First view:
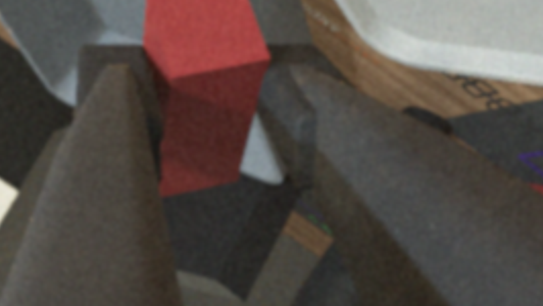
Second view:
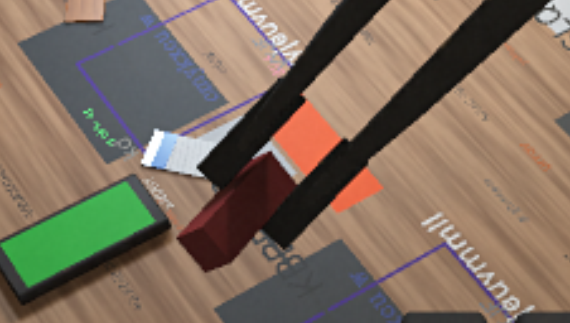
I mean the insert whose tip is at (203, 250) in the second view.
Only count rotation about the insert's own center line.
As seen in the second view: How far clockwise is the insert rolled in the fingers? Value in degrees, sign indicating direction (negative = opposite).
12.9
